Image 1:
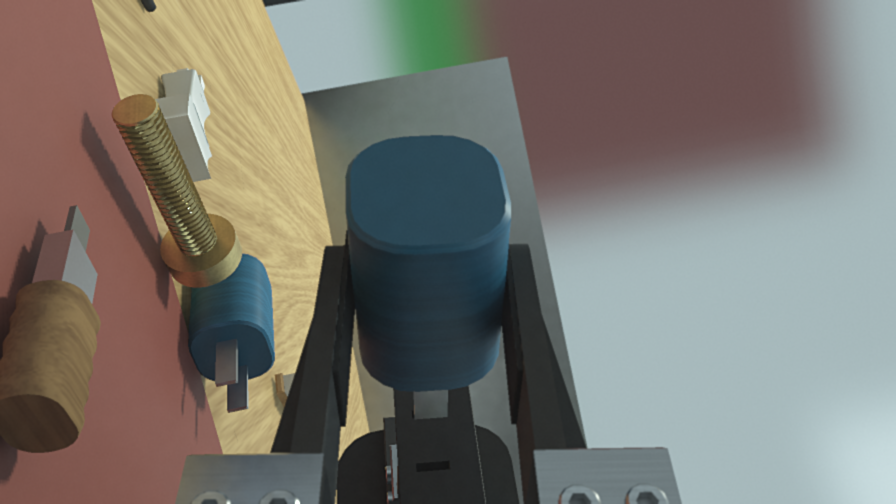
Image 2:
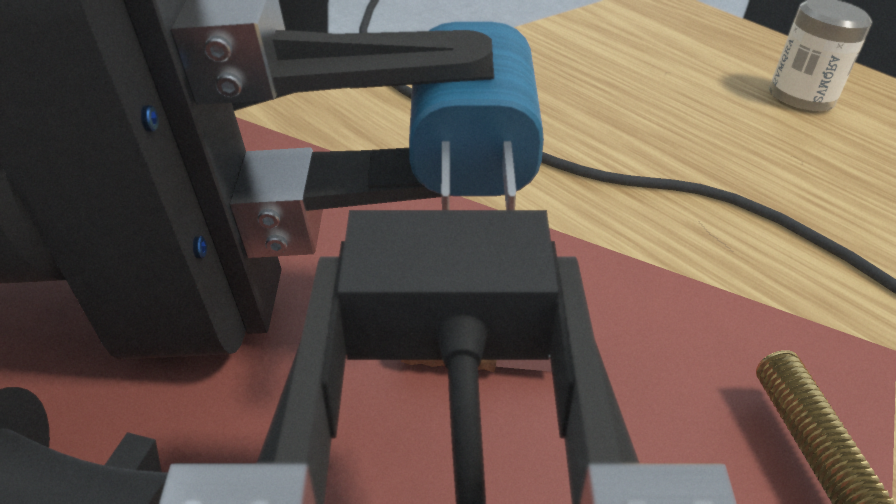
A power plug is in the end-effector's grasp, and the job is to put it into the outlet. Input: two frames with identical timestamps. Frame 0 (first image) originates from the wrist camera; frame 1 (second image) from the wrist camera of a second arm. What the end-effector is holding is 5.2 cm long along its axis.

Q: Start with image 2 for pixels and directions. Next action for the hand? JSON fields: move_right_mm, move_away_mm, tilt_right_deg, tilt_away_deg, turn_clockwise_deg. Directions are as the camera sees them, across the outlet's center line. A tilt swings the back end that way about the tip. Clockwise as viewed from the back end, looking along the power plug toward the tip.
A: {"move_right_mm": -3.6, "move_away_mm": -0.3, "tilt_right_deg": 0, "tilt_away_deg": 0, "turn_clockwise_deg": 0}
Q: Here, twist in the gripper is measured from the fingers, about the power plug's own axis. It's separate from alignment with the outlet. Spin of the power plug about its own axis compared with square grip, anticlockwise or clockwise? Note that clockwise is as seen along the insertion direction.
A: anticlockwise
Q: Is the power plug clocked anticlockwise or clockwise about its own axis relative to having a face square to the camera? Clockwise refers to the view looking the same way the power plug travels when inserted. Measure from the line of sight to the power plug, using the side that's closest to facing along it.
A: anticlockwise
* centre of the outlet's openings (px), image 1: (430, 439)
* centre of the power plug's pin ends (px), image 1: (428, 389)
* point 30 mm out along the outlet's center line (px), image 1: (429, 345)
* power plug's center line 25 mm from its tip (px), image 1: (427, 304)
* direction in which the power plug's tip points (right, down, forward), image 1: [-0.01, 0.72, 0.69]
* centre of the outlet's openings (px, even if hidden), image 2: (460, 249)
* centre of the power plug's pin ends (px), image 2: (478, 207)
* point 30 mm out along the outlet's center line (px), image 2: (458, 151)
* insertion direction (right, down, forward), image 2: [0.00, 0.68, -0.73]
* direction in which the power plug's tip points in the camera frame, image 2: [0.00, 0.69, -0.73]
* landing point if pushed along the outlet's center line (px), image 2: (480, 250)
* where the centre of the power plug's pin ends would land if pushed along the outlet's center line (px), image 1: (428, 424)
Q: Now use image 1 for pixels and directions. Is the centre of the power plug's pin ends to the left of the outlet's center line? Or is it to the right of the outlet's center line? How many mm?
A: 0 mm
